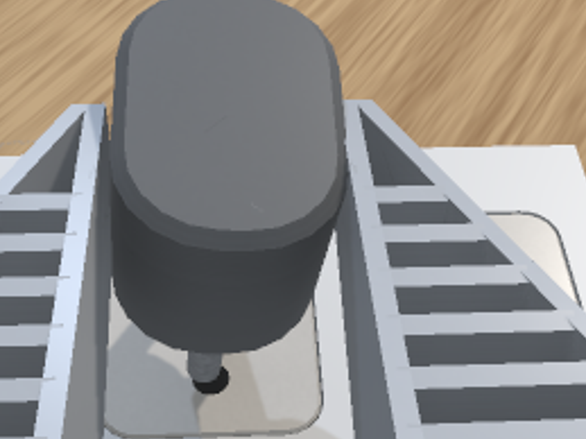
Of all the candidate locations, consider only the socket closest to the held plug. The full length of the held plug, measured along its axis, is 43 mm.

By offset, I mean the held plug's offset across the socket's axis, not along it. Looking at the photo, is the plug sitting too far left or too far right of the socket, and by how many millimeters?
Too far left, 0.8 mm
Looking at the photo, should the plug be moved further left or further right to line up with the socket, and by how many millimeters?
Further right, 0.8 mm
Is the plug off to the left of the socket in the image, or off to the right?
It's off to the left.
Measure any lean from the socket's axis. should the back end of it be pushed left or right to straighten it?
left
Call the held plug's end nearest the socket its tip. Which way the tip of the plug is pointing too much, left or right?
It points too much to the left.
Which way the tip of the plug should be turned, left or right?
It should be turned to the right.
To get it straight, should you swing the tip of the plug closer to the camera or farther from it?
closer
